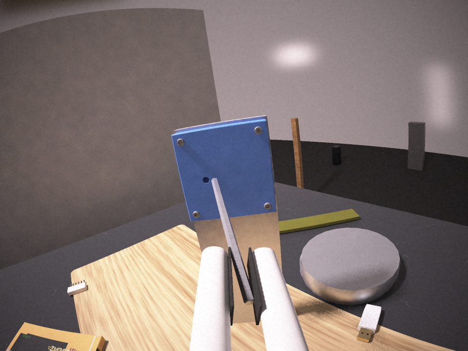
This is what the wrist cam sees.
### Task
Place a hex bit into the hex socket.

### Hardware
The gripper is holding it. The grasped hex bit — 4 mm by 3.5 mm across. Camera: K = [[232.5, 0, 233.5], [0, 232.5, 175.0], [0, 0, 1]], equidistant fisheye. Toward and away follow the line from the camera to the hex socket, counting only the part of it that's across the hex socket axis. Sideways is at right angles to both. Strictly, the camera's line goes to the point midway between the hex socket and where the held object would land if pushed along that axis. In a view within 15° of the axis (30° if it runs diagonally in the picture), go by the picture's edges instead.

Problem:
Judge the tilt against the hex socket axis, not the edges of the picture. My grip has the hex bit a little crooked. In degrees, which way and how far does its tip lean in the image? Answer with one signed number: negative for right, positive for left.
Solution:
19°
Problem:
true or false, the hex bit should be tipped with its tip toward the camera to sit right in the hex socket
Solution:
false
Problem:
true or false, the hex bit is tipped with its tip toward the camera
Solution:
true
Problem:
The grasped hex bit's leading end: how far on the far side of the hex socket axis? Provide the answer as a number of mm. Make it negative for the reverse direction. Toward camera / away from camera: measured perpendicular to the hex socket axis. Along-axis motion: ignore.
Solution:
-7
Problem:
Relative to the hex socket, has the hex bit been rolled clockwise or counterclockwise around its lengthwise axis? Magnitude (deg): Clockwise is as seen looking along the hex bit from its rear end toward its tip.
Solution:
Hard to tell from this view: probably between 27 degrees clockwise and 13 degrees counterclockwise. I'd look again from closer, or from another side.
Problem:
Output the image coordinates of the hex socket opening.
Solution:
(205, 180)
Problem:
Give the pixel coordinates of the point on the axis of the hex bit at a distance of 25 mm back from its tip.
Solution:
(221, 206)
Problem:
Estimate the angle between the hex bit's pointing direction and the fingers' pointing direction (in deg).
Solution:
18
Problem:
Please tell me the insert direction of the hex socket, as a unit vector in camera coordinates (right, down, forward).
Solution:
[0.05, -0.29, 0.96]
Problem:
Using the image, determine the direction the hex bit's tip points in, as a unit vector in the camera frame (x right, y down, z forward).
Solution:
[-0.21, -0.49, 0.85]
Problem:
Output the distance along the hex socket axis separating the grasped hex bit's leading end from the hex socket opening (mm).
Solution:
13
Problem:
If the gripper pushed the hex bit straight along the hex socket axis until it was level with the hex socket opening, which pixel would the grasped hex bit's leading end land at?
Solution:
(217, 173)
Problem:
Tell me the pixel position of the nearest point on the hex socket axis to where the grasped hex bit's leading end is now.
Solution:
(202, 187)
